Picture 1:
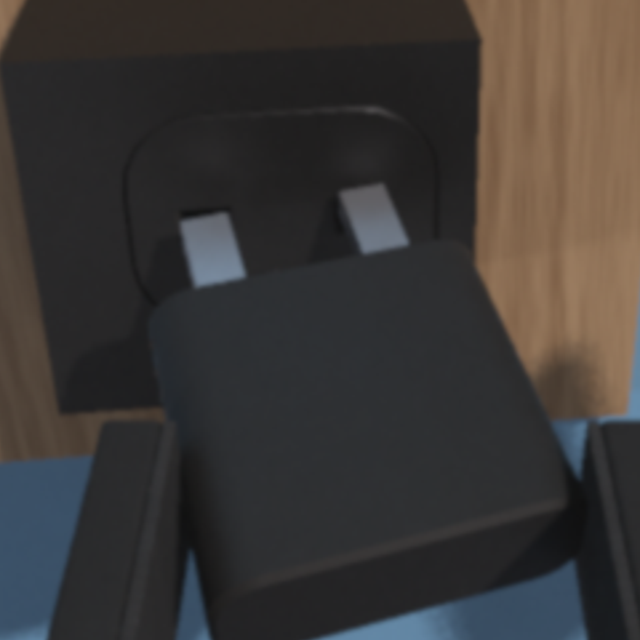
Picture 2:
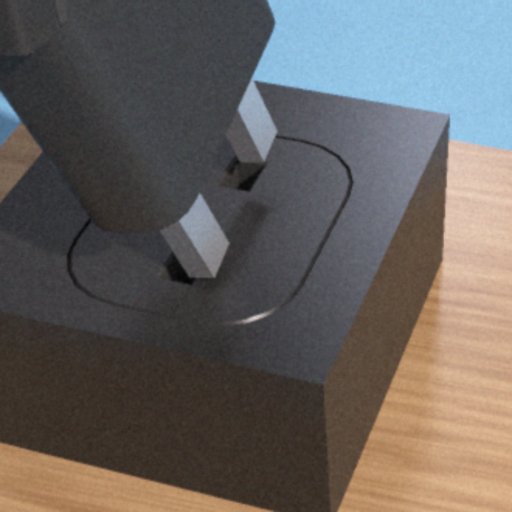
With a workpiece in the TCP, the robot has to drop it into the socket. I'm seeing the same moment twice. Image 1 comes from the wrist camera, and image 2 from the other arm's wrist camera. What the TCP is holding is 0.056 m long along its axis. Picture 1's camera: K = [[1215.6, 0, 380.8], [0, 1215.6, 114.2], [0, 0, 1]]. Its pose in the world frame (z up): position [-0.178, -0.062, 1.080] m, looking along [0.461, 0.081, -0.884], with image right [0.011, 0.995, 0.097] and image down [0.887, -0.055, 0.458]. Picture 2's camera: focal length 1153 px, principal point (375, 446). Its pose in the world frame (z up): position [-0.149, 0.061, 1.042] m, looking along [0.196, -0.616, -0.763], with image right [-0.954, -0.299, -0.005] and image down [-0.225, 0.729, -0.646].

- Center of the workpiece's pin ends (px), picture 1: (283, 210)
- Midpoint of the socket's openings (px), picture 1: (284, 220)
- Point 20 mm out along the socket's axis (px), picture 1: (288, 305)
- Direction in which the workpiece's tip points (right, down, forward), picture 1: [-0.29, -0.63, 0.72]
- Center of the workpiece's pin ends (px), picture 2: (236, 204)
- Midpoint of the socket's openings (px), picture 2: (214, 216)
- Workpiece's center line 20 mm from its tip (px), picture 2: (178, 98)
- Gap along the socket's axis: 3.2 mm
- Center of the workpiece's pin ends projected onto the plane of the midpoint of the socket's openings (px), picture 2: (238, 221)
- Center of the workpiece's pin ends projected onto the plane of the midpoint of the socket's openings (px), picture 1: (282, 198)

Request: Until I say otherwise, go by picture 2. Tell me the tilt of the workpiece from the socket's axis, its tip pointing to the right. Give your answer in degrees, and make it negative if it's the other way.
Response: 17

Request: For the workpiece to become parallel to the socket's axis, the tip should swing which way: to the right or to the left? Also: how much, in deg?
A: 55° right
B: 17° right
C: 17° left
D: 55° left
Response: C

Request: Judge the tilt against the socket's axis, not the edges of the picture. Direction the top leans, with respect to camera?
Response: Toward the camera.

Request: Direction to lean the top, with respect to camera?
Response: Away from the camera.

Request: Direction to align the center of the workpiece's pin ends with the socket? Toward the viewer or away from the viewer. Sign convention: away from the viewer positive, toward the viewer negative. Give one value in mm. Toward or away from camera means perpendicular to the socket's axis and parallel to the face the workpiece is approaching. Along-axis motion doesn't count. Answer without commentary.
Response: 1.7

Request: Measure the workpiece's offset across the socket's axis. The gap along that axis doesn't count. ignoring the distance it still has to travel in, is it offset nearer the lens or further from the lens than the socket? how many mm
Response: nearer the lens, 1.7 mm
